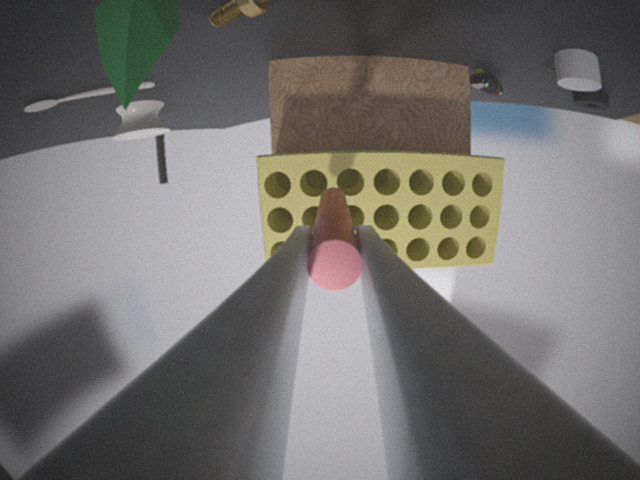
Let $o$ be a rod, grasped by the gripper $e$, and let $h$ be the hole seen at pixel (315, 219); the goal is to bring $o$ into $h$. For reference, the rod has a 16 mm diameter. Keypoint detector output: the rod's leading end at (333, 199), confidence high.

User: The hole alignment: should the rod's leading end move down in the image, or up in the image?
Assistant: Down
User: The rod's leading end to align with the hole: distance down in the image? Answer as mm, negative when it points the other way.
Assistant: 17.7
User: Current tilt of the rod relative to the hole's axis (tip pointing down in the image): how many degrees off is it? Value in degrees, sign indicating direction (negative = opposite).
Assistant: -2
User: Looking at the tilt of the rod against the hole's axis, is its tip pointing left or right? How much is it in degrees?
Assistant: 0°
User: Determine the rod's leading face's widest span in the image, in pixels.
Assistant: 26 px
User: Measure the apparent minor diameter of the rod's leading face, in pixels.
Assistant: 25 px
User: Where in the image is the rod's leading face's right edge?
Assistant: (346, 200)
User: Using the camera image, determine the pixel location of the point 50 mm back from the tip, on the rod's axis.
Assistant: (333, 222)
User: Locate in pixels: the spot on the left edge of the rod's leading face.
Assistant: (320, 199)
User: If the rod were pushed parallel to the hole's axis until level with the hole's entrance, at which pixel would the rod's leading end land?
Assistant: (333, 194)
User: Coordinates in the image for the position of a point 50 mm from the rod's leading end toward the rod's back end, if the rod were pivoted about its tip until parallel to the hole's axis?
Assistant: (333, 219)
